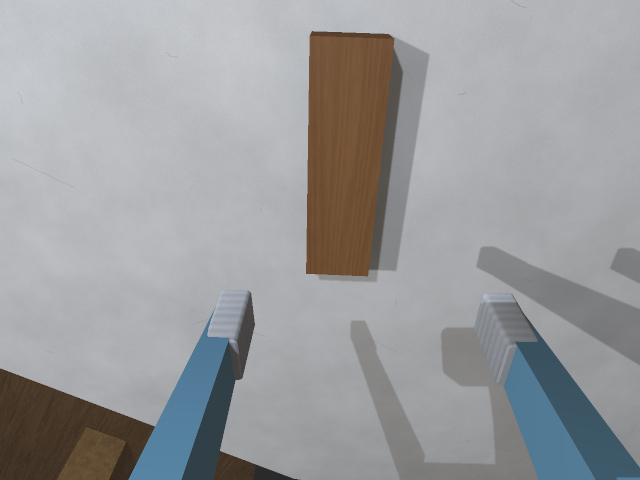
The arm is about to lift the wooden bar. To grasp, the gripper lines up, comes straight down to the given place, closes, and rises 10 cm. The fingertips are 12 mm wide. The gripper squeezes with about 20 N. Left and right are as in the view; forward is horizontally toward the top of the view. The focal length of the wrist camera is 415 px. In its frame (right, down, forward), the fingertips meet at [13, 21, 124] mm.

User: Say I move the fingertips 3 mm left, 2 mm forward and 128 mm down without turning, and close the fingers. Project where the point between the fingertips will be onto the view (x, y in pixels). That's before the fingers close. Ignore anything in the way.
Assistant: [344, 155]

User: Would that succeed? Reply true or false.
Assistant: true

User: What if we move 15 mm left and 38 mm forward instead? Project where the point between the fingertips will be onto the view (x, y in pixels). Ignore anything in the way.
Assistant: [312, 192]

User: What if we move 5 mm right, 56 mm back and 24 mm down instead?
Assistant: [365, 373]

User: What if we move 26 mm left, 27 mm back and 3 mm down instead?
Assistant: [284, 362]

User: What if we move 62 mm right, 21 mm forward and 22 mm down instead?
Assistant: [562, 215]

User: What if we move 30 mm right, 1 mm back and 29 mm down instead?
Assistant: [444, 260]

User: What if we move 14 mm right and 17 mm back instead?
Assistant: [406, 351]

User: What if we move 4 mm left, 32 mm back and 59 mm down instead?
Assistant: [343, 278]

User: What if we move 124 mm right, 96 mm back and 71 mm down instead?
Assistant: [568, 360]
